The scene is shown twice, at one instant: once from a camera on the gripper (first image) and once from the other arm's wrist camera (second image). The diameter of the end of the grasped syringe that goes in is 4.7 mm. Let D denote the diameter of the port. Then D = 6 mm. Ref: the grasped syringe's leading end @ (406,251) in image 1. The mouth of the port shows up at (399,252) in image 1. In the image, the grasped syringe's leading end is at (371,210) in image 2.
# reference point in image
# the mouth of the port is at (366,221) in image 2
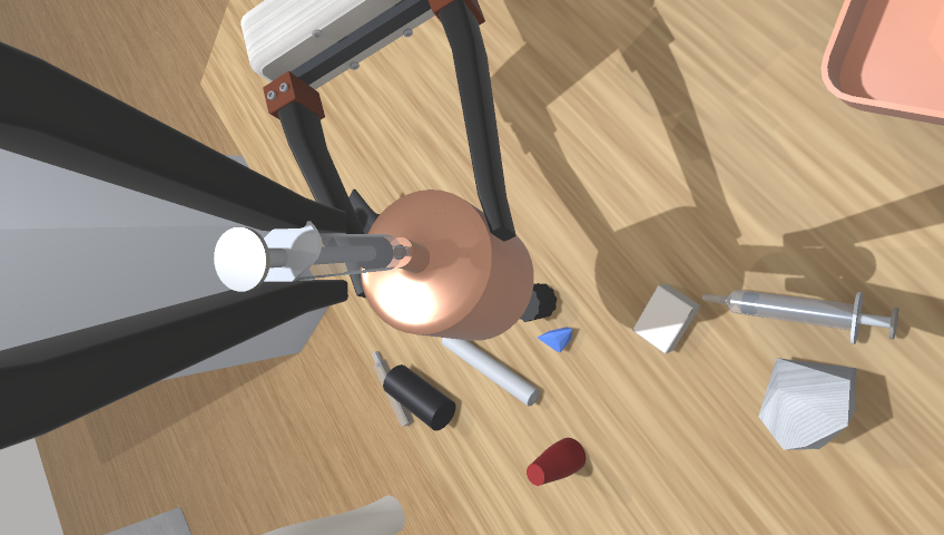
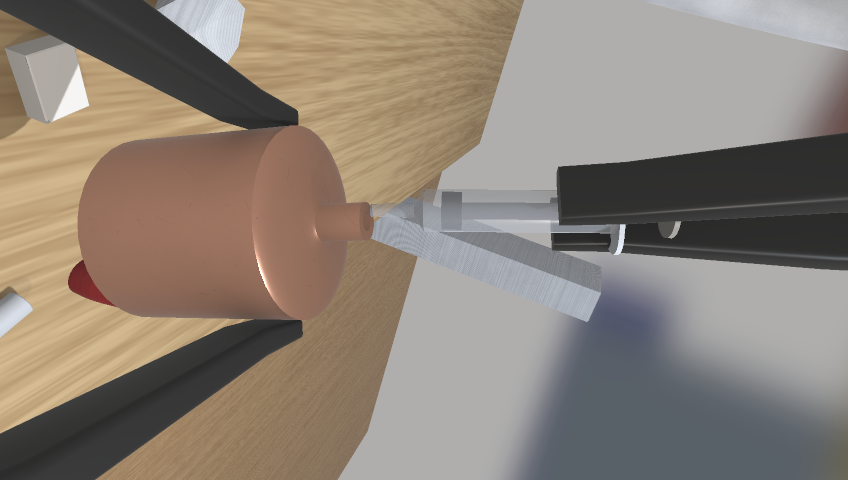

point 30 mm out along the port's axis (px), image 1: (355,236)
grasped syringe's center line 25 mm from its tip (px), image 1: (373,253)
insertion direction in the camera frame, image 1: [0.38, 0.15, 0.91]
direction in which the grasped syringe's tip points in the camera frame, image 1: [0.34, -0.06, 0.94]
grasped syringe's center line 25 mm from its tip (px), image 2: (452,210)
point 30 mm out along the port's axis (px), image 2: (462,217)
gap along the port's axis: 0.1 cm
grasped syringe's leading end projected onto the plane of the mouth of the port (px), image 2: (368,210)
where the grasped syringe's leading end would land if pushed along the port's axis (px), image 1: (407,251)
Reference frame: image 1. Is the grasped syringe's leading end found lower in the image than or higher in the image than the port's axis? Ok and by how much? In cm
0.1 cm higher
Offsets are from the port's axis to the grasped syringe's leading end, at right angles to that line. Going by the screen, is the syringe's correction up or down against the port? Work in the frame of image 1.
The correction is down on the screen.
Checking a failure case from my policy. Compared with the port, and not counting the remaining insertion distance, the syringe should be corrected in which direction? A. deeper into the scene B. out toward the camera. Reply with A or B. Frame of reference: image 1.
A
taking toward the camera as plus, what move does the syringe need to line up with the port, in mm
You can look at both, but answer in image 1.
-3 mm
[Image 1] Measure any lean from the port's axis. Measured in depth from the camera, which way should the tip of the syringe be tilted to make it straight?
Toward the camera
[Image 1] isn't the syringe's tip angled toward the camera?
no
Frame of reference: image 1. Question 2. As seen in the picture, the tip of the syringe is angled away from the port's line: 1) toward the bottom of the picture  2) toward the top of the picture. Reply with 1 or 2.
2
